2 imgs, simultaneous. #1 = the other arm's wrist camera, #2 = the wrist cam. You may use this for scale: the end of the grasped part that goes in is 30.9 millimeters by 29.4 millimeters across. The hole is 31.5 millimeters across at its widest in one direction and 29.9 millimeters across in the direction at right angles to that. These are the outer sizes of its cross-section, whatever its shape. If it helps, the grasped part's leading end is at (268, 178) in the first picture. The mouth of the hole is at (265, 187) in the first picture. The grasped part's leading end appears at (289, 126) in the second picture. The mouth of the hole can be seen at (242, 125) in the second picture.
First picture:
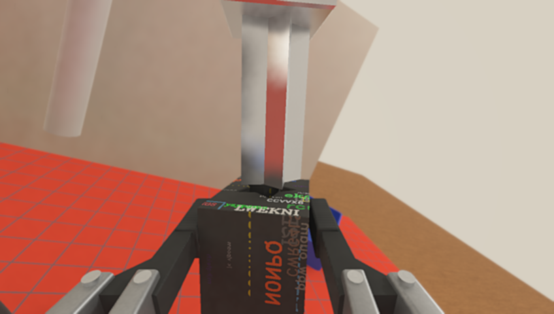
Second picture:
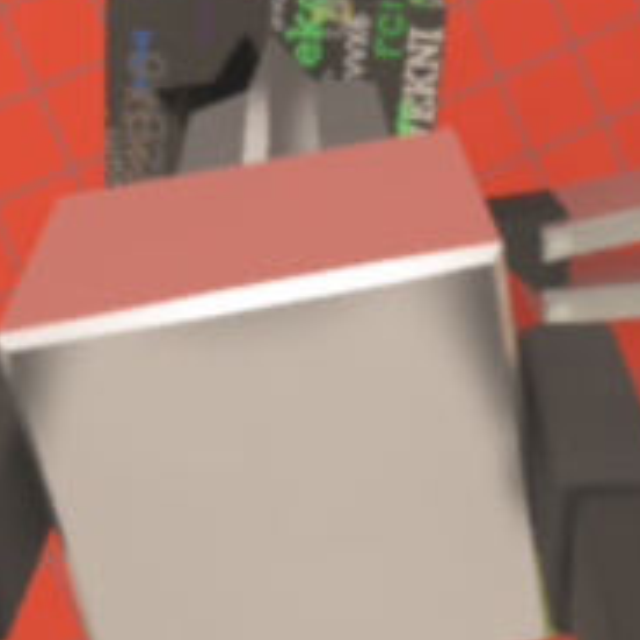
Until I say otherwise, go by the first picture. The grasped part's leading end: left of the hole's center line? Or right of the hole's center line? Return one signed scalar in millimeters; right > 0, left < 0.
+1
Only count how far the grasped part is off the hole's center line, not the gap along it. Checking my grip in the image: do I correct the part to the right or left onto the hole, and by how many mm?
Left, 1 mm
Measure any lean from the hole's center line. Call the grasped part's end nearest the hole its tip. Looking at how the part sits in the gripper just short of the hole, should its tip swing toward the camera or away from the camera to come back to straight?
Its tip should swing 3° toward the camera.
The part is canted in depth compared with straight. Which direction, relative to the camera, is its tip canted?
Away from the camera
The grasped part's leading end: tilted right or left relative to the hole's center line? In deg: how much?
left, 1 deg
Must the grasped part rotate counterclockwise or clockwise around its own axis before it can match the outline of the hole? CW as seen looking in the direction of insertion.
clockwise
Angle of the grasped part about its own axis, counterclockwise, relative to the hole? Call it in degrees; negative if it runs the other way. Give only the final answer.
+14
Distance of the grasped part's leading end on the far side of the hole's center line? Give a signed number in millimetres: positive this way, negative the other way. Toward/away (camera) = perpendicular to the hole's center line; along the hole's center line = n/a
-9
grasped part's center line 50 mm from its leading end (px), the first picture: (272, 73)
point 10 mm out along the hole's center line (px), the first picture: (266, 169)
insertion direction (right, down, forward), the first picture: [-0.02, 0.99, 0.15]
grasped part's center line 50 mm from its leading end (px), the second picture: (291, 255)
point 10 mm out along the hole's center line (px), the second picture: (237, 145)
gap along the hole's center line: 7 mm
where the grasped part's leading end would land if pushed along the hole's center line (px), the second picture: (290, 111)
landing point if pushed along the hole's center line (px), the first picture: (268, 192)
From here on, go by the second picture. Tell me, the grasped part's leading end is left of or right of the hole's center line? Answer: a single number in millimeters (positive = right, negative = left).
+8
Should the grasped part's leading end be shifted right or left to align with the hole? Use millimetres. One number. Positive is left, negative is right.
+8
